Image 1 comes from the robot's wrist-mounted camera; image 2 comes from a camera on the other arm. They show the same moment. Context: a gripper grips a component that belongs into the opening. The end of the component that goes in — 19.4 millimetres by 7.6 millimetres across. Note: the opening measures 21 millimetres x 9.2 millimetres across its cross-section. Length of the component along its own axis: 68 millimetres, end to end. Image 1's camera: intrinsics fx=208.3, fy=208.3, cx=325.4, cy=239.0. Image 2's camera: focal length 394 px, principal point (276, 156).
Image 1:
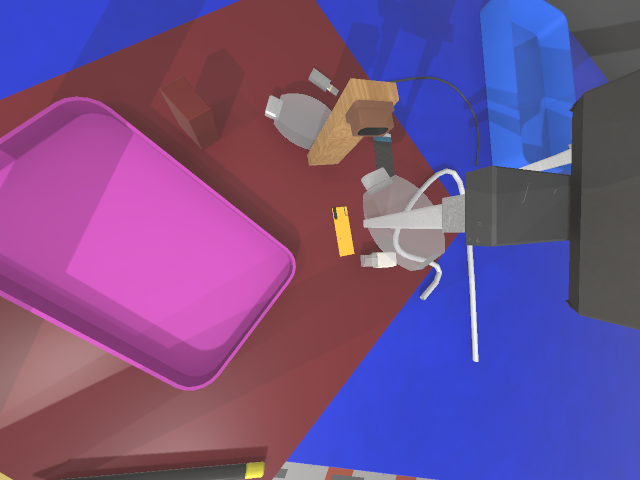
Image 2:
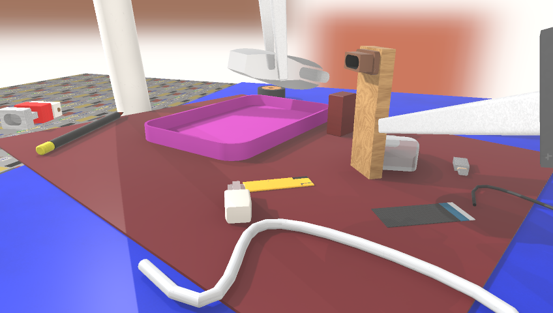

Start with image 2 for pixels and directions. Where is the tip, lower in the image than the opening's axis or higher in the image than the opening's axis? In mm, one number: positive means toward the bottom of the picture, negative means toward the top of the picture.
9.4
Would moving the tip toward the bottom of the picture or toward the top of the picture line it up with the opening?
up
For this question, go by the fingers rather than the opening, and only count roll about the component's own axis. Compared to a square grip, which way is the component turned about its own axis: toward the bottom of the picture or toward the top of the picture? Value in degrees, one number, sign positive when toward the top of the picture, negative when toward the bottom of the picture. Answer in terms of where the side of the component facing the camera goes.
4
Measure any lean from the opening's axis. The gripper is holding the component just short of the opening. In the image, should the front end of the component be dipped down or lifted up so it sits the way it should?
up
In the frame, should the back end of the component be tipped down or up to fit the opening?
down
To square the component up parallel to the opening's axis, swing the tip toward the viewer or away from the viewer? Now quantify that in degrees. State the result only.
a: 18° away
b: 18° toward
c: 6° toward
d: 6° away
b
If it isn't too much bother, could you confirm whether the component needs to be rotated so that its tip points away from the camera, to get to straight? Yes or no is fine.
No
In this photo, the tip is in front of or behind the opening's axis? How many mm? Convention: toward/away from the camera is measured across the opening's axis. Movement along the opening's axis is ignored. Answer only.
behind, 1.1 mm
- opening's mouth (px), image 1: (373, 131)
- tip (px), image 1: (372, 173)
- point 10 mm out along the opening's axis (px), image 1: (376, 147)
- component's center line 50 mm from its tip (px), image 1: (412, 237)
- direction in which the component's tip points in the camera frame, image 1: [-0.51, -0.86, 0.09]
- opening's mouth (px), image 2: (351, 61)
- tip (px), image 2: (320, 76)
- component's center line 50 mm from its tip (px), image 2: (261, 65)
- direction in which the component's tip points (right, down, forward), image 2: [0.81, 0.01, 0.58]
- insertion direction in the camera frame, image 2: [0.96, -0.09, 0.27]
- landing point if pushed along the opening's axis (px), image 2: (351, 75)
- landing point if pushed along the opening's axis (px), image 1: (365, 139)
